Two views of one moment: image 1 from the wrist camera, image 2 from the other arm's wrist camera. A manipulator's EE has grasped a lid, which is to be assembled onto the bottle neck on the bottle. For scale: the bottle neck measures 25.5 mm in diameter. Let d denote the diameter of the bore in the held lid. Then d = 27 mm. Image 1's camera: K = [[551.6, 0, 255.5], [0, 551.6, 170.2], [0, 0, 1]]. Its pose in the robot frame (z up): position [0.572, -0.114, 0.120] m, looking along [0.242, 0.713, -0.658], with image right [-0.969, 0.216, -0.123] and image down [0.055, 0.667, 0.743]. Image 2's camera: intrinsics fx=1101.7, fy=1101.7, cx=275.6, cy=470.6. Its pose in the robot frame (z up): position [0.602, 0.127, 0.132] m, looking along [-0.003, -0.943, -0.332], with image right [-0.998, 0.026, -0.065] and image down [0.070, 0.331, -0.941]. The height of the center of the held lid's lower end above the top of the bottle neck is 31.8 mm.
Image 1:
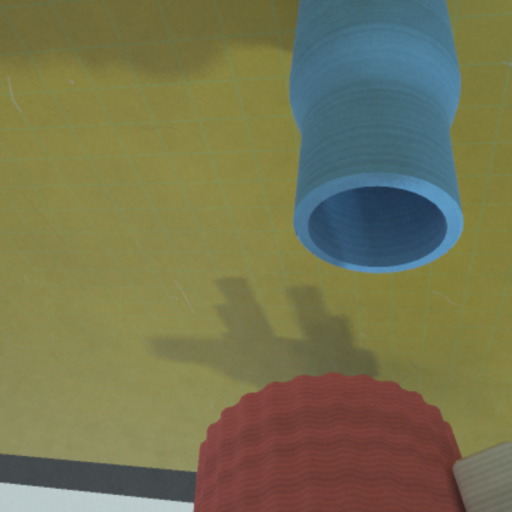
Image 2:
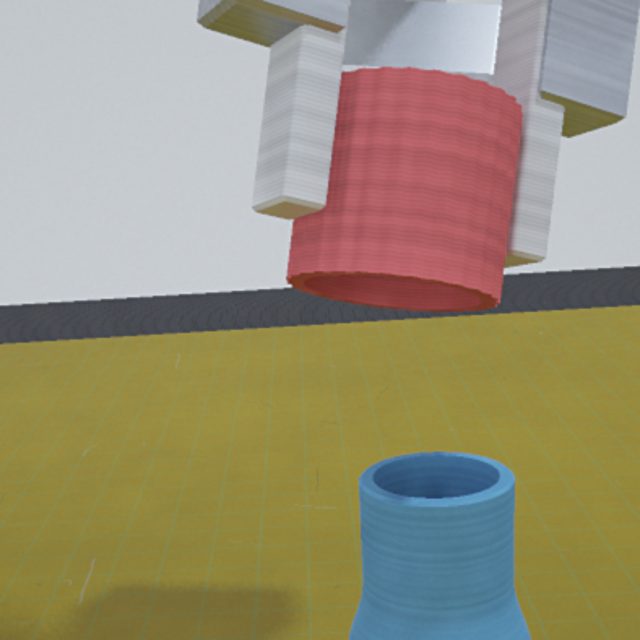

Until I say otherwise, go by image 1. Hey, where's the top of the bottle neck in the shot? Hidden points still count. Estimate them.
(375, 230)
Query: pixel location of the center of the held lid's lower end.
(326, 463)
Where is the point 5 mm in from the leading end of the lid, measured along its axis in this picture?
(331, 502)
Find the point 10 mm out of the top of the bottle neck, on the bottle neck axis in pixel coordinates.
(377, 287)
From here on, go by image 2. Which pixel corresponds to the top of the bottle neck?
(435, 475)
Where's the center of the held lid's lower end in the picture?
(391, 293)
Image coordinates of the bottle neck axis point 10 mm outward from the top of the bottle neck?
(434, 417)
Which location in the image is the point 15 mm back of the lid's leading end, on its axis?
(403, 194)
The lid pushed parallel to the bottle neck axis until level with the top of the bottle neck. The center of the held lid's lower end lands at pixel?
(397, 490)
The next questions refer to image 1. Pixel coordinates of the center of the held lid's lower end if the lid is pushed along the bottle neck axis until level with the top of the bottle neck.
(333, 251)
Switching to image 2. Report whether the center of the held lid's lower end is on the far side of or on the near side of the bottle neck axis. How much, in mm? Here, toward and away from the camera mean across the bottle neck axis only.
6 mm to the near side
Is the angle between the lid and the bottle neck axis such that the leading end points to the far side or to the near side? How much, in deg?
20 degrees to the near side
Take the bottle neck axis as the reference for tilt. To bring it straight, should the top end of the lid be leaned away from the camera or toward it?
Lean it 20 degrees toward the camera.
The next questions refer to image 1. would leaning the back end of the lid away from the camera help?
yes
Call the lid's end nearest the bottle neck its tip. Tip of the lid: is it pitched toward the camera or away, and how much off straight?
Away, 20°
